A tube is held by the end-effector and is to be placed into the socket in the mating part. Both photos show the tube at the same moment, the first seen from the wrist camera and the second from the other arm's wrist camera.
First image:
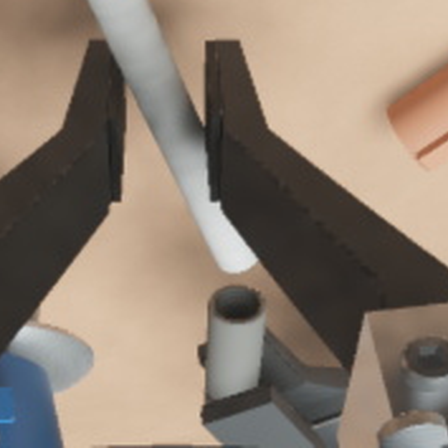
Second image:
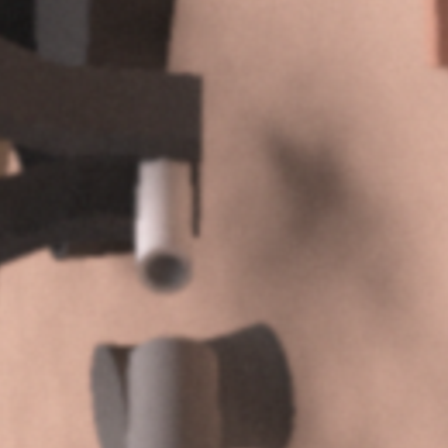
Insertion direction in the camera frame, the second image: [0.00, 0.71, -0.71]
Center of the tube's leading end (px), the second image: [165, 270]
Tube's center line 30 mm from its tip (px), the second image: [165, 177]
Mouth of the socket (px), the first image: [237, 304]

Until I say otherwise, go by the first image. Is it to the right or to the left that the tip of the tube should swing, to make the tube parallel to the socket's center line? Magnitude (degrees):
Left, 20°

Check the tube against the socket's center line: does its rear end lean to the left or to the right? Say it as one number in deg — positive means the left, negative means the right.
20

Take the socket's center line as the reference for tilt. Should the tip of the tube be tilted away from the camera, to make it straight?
No

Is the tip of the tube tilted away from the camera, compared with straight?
Yes

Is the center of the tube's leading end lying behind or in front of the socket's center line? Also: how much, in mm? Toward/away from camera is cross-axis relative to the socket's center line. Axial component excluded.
In front, 1.2 mm

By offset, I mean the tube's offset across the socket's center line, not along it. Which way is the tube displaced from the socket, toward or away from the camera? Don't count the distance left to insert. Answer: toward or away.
toward
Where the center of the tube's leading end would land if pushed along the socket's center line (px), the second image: [164, 360]
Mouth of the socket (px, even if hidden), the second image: [173, 358]
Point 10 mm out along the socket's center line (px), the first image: [239, 270]
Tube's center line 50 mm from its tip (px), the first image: [136, 41]
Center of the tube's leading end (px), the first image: [238, 255]
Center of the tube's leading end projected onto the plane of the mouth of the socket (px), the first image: [234, 308]
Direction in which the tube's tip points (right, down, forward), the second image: [0.00, 0.42, -0.91]
